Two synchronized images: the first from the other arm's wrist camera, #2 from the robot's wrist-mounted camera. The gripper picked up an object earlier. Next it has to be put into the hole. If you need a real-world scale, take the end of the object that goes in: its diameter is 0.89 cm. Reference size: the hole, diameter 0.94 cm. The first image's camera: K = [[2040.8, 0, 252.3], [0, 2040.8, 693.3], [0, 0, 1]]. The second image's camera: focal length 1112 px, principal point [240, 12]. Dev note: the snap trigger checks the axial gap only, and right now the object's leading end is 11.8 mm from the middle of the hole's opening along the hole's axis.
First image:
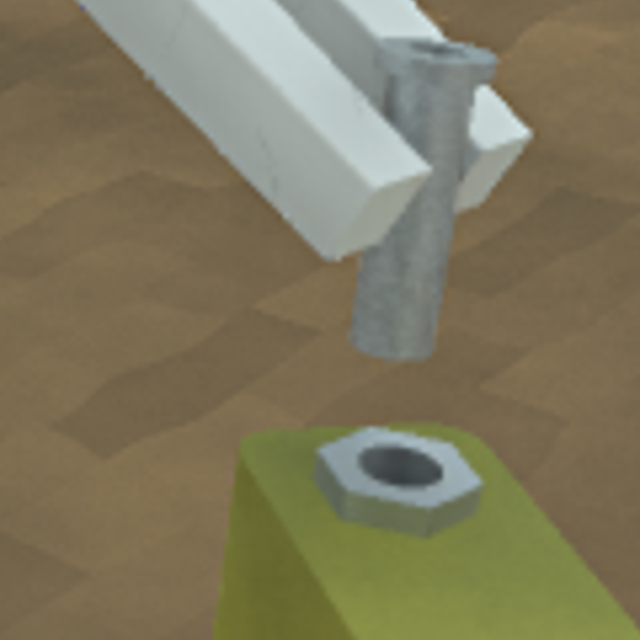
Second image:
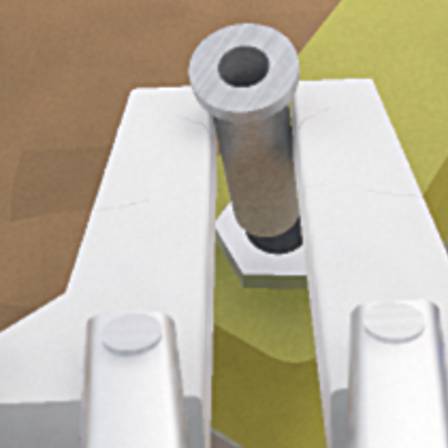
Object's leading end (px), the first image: [390, 346]
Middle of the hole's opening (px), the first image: [400, 466]
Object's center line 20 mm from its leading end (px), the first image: [420, 156]
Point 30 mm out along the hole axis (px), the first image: [450, 198]
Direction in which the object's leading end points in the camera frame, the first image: [-0.12, 0.88, 0.47]
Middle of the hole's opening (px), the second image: [277, 225]
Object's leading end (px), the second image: [266, 206]
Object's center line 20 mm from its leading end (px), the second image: [252, 120]
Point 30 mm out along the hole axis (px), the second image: [277, 88]
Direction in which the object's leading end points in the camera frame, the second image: [0.10, 0.64, 0.76]
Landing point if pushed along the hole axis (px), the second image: [267, 255]
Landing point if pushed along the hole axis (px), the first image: [373, 445]
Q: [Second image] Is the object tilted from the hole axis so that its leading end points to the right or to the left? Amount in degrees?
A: 4° right
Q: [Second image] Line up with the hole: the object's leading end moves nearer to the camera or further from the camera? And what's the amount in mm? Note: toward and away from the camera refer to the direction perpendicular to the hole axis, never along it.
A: 4.8 mm further
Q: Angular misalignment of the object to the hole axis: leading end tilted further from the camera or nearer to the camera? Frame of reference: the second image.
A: Further
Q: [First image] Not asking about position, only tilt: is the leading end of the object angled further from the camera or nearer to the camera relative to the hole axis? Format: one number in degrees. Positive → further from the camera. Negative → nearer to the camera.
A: -6
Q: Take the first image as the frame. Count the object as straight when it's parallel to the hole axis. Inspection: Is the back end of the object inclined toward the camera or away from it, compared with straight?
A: The back end is inclined 6° away from the camera.
